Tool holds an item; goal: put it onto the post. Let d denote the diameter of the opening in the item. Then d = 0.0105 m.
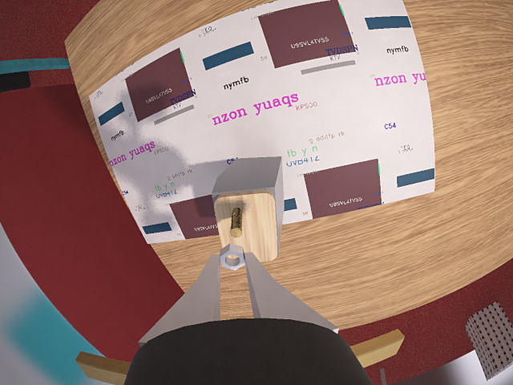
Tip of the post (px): (236, 233)
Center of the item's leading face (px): (232, 253)
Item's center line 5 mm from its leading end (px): (232, 257)
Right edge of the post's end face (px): (242, 233)
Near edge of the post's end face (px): (236, 228)
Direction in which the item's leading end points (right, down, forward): [-0.05, -0.38, 0.92]
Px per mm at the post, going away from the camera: 1.0
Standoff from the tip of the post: 25 mm
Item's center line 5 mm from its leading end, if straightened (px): (232, 257)
